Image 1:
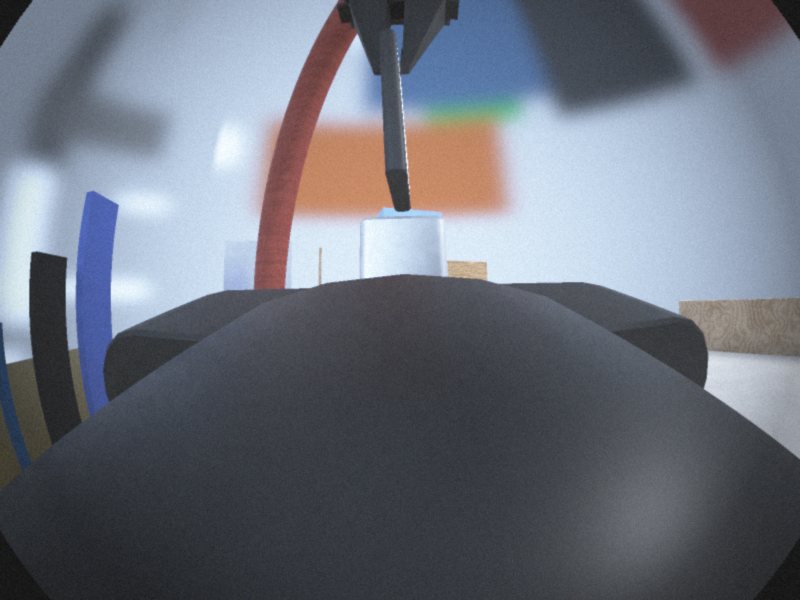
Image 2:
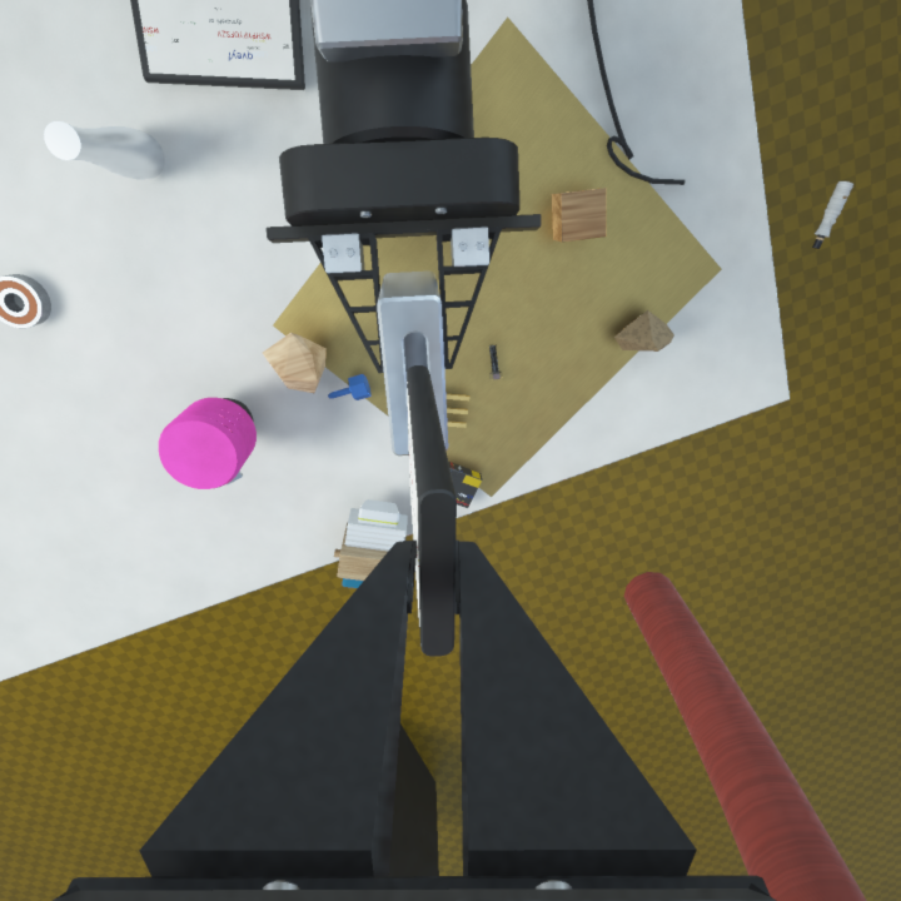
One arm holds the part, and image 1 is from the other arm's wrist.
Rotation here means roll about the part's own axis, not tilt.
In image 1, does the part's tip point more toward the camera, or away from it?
toward
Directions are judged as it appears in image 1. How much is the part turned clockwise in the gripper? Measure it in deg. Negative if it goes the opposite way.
+0.1
